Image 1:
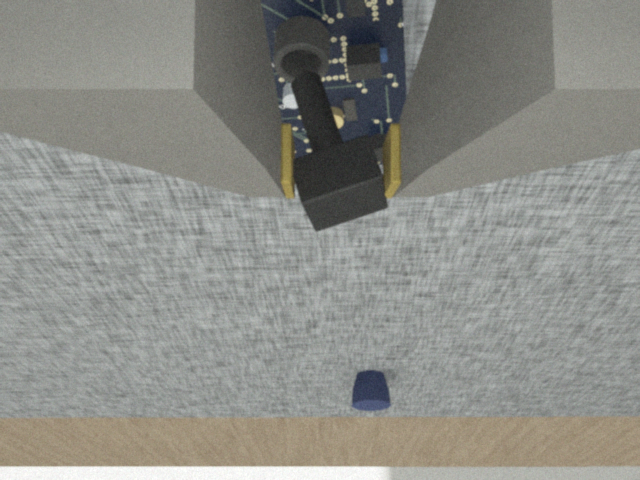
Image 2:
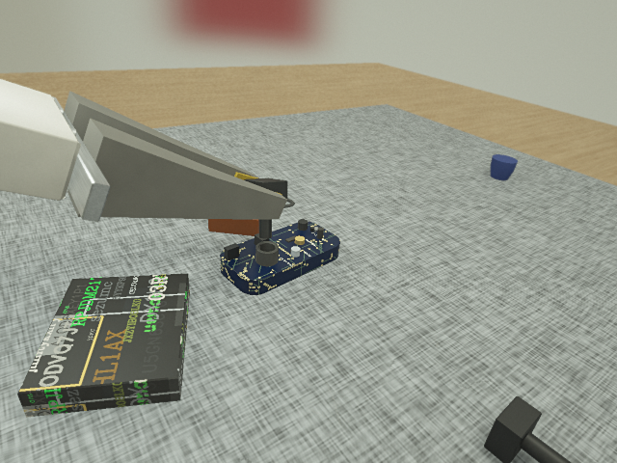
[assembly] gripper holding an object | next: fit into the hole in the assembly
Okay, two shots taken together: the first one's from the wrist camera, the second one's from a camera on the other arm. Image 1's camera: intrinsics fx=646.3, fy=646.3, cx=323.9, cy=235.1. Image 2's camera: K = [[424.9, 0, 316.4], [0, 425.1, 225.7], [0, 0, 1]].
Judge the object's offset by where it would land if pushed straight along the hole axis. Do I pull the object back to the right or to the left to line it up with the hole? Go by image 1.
left
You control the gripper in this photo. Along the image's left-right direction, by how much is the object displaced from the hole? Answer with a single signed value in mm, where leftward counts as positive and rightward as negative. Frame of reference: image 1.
-1 mm
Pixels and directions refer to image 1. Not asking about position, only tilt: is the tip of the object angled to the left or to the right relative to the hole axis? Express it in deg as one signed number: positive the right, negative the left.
-17
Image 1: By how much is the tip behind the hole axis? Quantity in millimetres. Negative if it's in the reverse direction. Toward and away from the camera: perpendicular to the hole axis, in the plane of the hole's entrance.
-1
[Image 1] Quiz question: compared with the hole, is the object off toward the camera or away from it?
Toward it
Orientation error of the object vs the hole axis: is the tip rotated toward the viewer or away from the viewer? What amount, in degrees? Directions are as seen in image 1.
toward, 8°
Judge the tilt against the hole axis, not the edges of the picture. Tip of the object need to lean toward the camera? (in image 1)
No
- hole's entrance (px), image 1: (301, 65)
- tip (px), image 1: (305, 82)
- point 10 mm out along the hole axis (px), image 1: (300, 93)
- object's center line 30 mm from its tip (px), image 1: (338, 180)
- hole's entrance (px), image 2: (267, 246)
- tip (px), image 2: (265, 237)
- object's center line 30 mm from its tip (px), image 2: (265, 191)
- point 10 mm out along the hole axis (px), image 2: (267, 233)
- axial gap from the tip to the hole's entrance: 7 mm
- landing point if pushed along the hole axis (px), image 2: (265, 246)
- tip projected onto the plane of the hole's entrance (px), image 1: (306, 63)
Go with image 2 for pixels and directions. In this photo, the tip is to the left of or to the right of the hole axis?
left
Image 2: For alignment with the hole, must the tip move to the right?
yes
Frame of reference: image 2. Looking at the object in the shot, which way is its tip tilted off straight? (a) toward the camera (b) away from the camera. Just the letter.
a
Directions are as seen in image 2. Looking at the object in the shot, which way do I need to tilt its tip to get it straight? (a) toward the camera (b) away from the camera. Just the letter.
b
